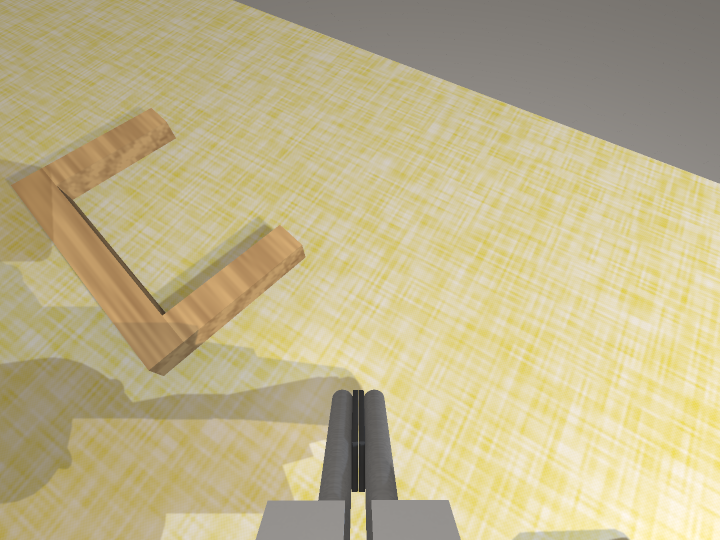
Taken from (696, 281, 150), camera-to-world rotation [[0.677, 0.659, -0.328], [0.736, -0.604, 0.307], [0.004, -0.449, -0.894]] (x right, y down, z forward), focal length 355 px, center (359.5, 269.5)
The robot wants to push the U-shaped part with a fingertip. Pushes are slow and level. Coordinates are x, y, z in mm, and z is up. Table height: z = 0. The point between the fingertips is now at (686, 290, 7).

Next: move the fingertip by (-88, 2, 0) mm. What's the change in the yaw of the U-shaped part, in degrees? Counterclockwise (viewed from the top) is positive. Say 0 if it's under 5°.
8
